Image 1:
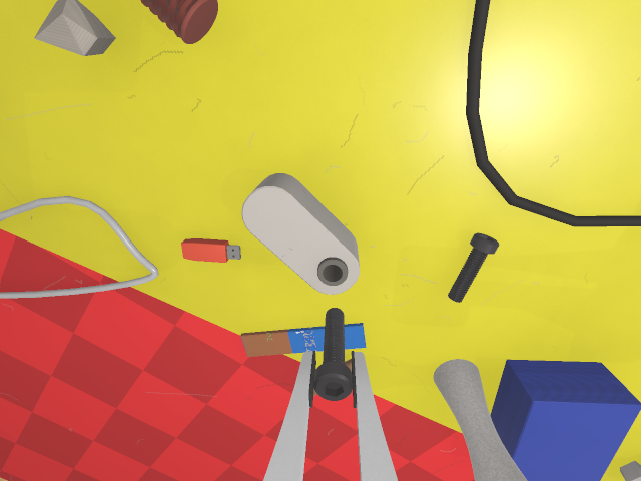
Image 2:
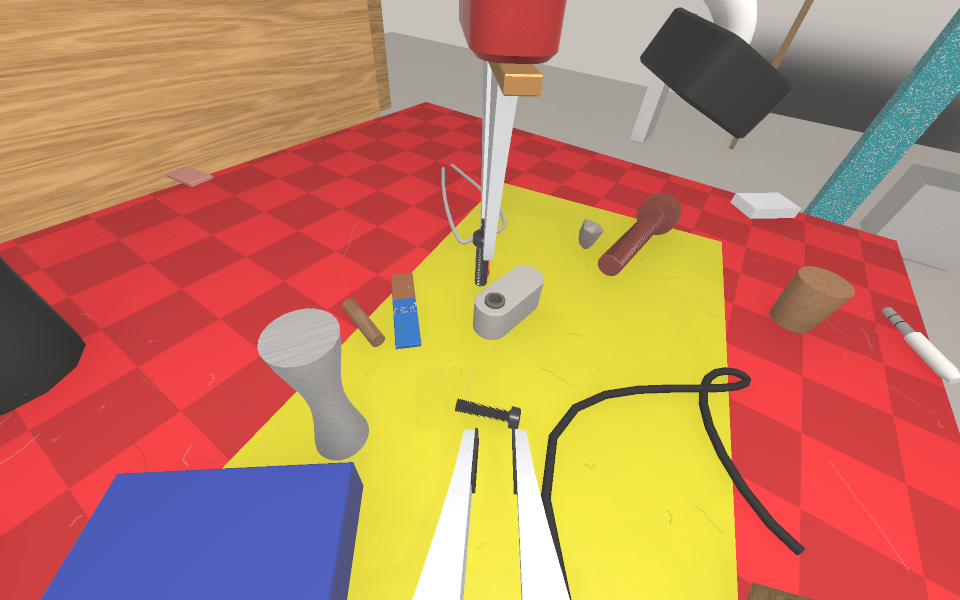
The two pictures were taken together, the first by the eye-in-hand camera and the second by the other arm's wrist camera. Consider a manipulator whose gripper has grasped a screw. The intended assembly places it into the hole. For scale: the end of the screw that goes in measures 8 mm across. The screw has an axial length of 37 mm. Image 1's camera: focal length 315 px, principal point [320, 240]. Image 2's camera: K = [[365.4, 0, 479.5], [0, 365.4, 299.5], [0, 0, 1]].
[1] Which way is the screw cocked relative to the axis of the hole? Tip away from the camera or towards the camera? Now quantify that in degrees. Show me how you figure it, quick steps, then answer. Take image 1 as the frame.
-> Tip at [334, 314]
30 mm back along its center line: [333, 370]
If it were straight, that would be at [332, 369]
The difference has a component of 1.1 px away from the camera
At about 2.18 px/mm, that's 1.1 / 2.18 = 0.5 mm
Its rear end leans asin(0.5 / 30) = 1° that way, so its tip points towards the camera
Answer: 1° towards
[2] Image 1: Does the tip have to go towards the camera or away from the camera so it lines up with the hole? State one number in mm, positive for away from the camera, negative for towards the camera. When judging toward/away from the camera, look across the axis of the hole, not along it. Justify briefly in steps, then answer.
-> Image 1: tip at [334, 314], hole at [332, 273]
Image 2: tip at [480, 282], hole at [495, 298]
Let g be the gap along the axis, d the offset away from image 1's camera, and s the offset to the right in image 1
s ≈ 1.7 mm
In image 1 it looks 17.4 mm out along the axis: 0.5 g + 0.86 d - 0.01 s = 17.4
In image 2 it looks 9.2 mm out along the axis: 0.72 g - 0.11 d - 0.68 s = 9.2
Solving: g = 16.1 mm, d = 10.9 mm
Answer: -10.9
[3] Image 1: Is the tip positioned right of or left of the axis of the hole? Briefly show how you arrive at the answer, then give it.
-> Tip at [334, 314], hole at [332, 273]
Gap along the axis ≈ 15.9 mm
Pushed straight in, it lands at [335, 293]
Its miss has a component of 3.7 px right
Scale that way ≈ 2.15 px/mm
Offset = 3.7 / 2.15 = 1.7 mm
Answer: right
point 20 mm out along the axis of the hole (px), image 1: [331, 298]
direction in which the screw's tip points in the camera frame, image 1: [0.05, -0.43, 0.90]
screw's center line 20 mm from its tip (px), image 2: [482, 258]
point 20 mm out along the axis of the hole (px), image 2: [497, 276]
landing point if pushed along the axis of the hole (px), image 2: [479, 300]
